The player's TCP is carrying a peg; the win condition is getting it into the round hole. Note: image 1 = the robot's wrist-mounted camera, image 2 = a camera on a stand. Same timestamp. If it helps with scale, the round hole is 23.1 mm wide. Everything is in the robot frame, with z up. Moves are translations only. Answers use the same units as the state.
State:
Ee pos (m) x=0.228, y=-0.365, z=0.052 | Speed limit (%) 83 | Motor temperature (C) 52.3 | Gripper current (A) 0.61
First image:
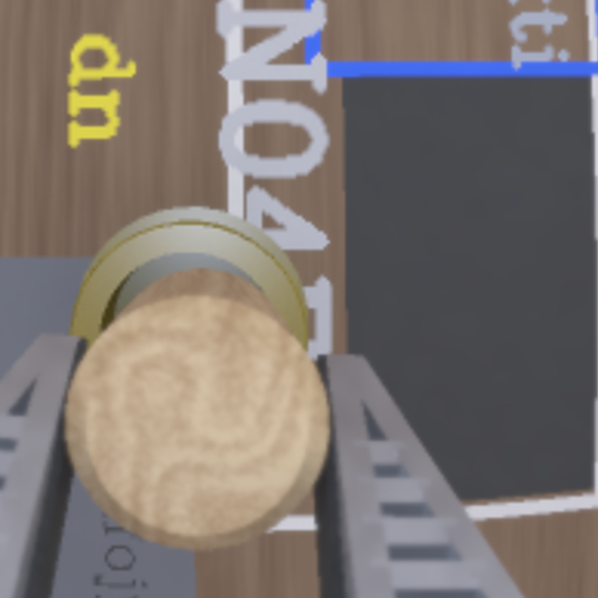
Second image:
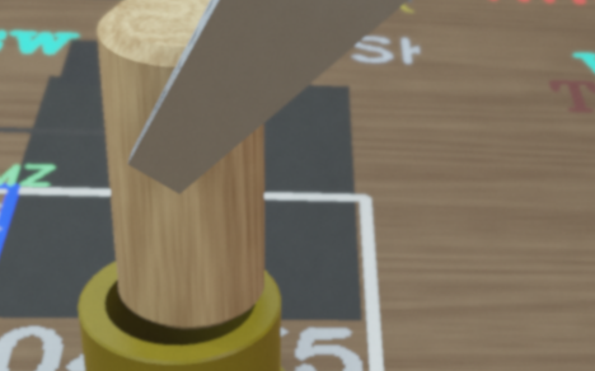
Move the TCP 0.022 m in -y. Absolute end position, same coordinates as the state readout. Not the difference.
x=0.228, y=-0.387, z=0.052
